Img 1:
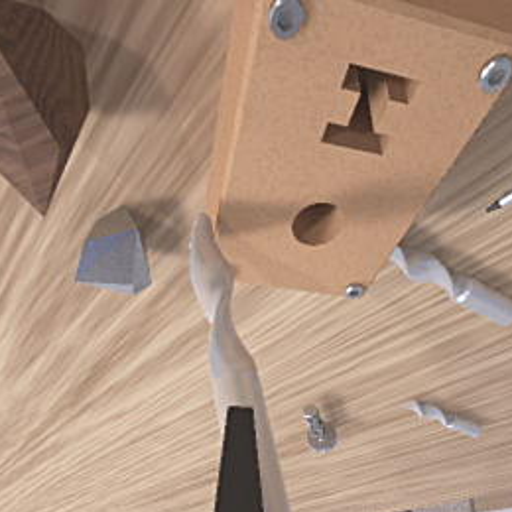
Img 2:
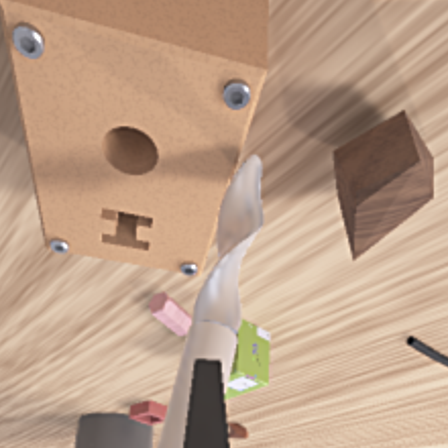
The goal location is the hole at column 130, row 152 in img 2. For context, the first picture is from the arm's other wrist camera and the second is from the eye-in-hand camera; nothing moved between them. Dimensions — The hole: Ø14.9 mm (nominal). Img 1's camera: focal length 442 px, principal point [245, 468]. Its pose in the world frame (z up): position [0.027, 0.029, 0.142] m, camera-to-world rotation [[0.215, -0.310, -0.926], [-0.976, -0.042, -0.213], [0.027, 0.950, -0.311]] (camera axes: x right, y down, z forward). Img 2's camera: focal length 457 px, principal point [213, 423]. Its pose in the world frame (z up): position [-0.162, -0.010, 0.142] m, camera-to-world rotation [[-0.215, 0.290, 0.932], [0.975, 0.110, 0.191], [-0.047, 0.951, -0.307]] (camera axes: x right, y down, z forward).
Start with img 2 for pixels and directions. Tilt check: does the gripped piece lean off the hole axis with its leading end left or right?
Right
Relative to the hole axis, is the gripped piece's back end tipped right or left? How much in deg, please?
Left, 9°
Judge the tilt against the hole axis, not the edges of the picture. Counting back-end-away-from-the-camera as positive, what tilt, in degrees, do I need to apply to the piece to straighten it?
-2 degrees
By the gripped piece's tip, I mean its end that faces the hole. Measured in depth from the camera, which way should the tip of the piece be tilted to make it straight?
Away from the camera
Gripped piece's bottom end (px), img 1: [203, 231]
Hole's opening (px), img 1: [317, 225]
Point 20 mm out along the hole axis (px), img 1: [323, 282]
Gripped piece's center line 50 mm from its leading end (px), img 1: [236, 386]
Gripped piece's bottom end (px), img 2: [251, 173]
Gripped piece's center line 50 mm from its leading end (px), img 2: [212, 337]
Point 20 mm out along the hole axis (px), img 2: [122, 213]
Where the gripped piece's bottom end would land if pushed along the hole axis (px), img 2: [252, 163]
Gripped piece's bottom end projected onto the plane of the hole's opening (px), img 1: [203, 221]
